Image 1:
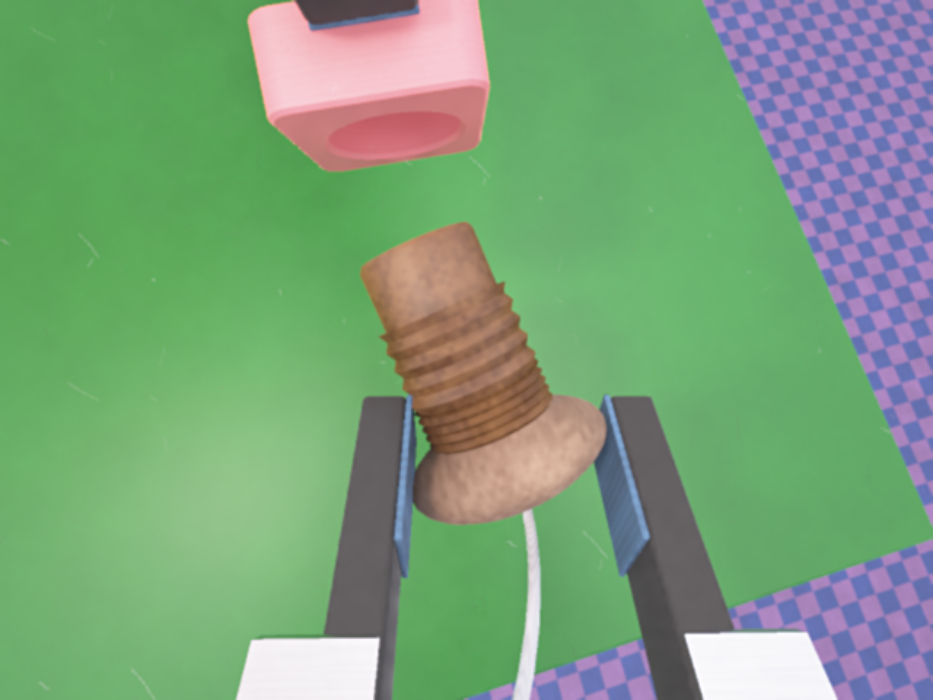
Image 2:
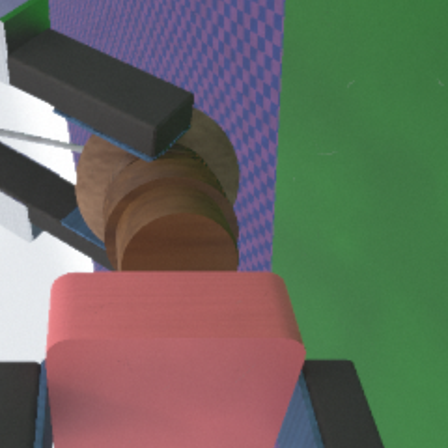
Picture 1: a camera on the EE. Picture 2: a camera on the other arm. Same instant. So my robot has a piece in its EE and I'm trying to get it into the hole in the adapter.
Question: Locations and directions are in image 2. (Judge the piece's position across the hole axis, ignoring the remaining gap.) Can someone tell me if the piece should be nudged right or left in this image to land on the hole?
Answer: It should be nudged left.
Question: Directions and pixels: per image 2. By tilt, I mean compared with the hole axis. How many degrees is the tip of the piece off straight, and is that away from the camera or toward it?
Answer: 14.1°, toward the camera
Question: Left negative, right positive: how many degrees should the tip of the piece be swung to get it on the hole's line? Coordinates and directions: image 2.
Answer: -3.3°
